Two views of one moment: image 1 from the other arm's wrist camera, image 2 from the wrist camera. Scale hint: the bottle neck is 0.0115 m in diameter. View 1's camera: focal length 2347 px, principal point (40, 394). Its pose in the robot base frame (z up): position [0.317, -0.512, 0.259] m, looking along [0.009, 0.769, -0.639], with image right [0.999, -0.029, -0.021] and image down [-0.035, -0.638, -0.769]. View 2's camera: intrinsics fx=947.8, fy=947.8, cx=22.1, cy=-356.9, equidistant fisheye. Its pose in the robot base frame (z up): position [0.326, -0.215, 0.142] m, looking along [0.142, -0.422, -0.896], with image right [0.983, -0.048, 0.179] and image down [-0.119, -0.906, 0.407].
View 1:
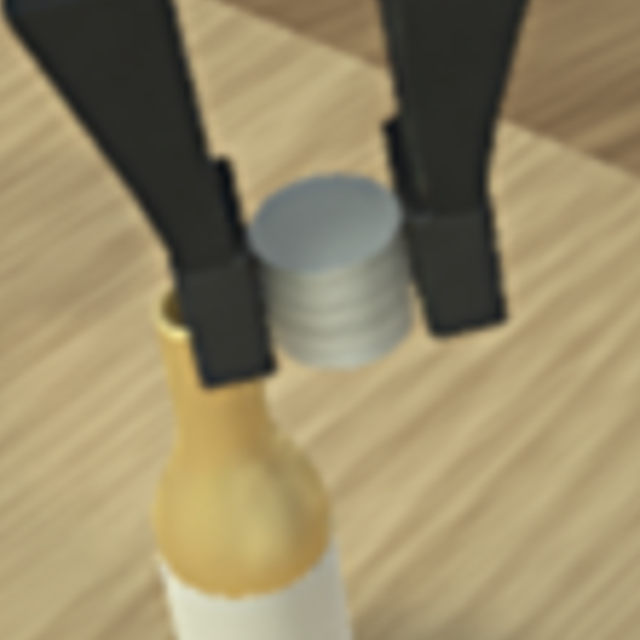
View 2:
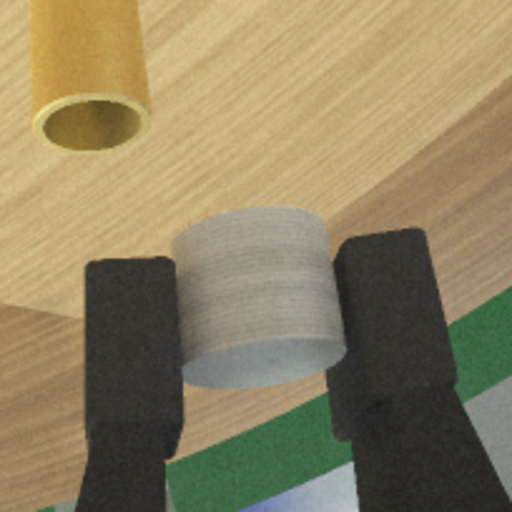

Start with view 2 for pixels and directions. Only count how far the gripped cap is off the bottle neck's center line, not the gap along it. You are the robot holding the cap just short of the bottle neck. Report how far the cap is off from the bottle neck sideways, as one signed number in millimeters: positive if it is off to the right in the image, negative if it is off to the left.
+14 mm
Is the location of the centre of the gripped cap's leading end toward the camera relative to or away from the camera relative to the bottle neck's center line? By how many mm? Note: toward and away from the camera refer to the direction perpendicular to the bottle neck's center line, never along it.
17 mm away
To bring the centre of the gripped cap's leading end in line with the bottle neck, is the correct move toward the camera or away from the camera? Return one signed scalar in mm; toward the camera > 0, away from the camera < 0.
17
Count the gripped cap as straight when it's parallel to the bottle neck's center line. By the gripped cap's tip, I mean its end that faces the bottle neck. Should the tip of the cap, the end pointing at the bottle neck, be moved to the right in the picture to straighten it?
No
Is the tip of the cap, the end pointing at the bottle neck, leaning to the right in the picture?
Yes
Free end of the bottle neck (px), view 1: (200, 304)
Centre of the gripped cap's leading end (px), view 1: (343, 320)
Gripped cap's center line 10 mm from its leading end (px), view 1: (330, 254)
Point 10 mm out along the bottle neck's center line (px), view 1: (188, 241)
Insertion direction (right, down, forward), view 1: [0.19, 0.71, 0.68]
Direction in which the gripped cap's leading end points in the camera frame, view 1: [0.23, 0.70, 0.68]
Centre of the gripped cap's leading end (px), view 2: (247, 238)
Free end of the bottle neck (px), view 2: (92, 126)
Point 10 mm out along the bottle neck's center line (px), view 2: (99, 217)
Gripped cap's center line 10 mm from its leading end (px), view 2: (257, 323)
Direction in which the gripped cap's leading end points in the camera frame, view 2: [0.03, -0.48, 0.87]
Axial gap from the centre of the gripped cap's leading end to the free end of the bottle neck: 7 mm
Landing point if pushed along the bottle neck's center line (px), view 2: (237, 182)
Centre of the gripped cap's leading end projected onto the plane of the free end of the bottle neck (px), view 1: (349, 365)
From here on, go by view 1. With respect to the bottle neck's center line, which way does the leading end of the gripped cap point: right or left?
Right
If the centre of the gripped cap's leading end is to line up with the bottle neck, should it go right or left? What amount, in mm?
16 mm left
